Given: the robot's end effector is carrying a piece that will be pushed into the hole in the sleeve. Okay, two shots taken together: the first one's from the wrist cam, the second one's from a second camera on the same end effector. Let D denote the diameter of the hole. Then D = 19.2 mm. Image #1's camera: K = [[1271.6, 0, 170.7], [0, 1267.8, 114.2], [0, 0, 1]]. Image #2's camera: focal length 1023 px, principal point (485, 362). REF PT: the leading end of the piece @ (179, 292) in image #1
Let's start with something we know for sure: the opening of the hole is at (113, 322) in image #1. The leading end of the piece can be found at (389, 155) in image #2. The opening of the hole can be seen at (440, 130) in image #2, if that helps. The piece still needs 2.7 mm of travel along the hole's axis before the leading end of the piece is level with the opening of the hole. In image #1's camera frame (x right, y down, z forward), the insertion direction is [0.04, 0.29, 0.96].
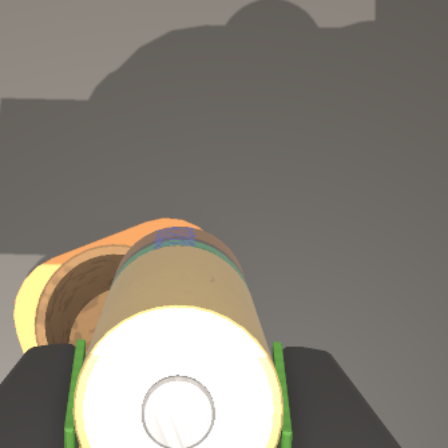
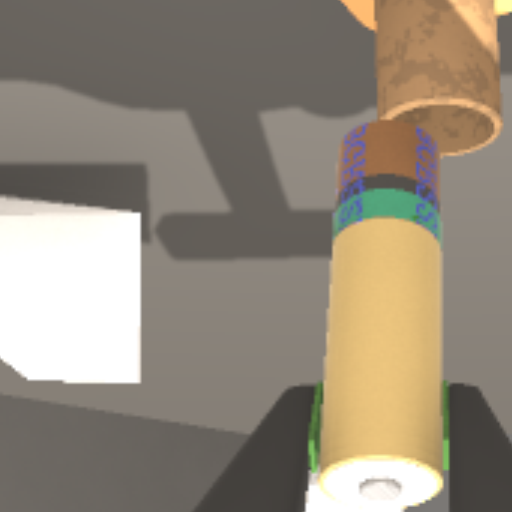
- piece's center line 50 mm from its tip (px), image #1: (178, 372)
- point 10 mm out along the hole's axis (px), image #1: (107, 312)
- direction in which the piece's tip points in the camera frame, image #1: [0.01, -0.02, 1.00]
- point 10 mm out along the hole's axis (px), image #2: (442, 182)
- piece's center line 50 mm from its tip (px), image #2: (383, 396)
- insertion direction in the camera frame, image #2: [-0.05, -0.97, 0.24]
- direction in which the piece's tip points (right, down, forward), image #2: [-0.03, -0.85, 0.52]
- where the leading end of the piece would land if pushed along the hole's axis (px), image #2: (389, 141)
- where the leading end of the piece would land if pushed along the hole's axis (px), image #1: (180, 295)

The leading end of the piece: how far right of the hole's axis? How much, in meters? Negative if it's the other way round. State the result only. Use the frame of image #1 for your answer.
+0.0093

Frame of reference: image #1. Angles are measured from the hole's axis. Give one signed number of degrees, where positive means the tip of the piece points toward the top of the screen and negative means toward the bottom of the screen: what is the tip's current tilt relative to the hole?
17.7

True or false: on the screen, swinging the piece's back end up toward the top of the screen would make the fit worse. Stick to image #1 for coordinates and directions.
False

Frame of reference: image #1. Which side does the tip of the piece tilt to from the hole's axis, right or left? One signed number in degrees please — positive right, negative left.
-1.5

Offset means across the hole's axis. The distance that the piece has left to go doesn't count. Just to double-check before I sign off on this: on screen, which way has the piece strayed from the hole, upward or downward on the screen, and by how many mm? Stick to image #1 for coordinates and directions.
Upward, 3.7 mm

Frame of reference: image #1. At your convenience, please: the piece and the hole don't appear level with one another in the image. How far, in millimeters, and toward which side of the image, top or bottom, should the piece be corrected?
Toward the bottom, 3.7 mm
